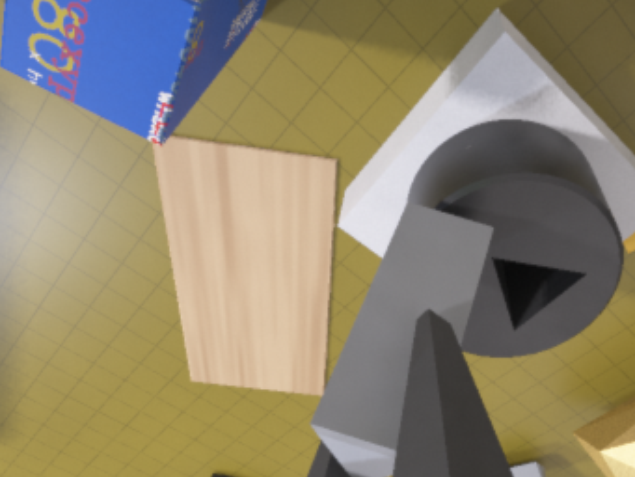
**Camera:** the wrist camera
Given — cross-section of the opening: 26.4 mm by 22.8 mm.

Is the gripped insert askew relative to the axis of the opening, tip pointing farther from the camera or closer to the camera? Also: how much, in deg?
5° closer
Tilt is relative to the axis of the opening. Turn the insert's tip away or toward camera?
away
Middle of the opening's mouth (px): (530, 288)
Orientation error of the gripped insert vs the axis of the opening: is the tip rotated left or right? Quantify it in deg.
15° right
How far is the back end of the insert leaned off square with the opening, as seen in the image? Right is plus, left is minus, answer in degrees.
-15°
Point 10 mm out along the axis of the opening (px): (535, 311)
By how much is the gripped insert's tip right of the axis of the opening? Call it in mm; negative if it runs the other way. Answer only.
-19.4
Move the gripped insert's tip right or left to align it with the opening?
Right
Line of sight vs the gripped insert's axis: 40°
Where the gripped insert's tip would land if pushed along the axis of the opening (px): (445, 224)
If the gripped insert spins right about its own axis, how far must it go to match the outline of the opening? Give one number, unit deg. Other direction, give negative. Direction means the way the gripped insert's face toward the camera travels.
0
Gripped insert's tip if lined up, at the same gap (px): (532, 296)
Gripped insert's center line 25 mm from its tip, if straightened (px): (448, 292)
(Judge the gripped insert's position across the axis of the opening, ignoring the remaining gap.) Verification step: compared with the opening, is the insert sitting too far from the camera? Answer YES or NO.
NO
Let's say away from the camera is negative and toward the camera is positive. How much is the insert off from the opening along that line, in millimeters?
+23.7 mm
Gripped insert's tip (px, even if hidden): (446, 232)
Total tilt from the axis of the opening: 16°
